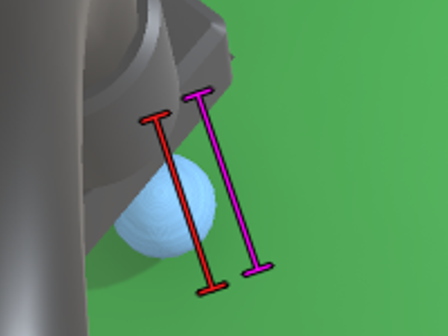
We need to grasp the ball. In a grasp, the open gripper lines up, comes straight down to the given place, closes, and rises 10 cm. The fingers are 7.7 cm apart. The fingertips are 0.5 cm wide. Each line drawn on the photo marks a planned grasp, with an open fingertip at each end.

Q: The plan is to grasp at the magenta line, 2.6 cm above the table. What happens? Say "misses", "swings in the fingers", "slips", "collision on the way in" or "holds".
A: misses
